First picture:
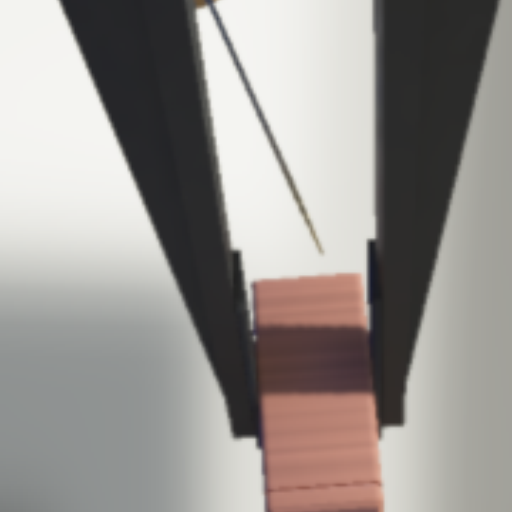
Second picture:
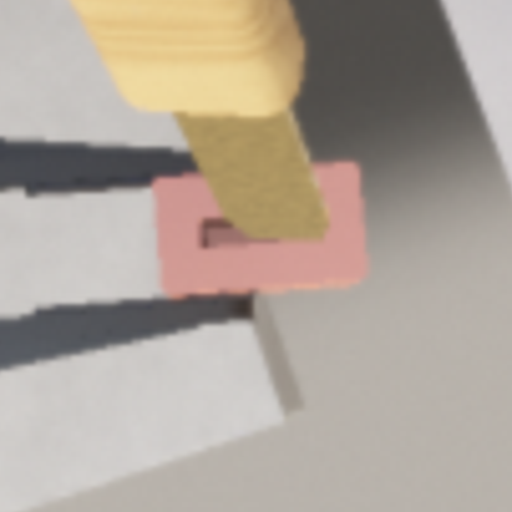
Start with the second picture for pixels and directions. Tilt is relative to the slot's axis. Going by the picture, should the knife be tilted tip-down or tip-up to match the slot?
tip-up

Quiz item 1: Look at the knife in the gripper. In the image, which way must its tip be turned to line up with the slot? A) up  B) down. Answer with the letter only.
A

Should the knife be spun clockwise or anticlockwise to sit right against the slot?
anticlockwise

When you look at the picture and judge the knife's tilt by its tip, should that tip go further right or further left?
The tip should go further left.

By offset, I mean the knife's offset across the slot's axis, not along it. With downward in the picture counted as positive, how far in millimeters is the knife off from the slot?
+2.0 mm

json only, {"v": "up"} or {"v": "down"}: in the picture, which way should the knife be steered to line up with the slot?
{"v": "up"}

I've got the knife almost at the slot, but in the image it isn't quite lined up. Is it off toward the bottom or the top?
bottom

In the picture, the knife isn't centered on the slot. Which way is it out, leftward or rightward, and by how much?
Rightward, 3.6 mm

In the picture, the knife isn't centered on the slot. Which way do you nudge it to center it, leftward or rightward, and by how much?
Leftward, 3.6 mm
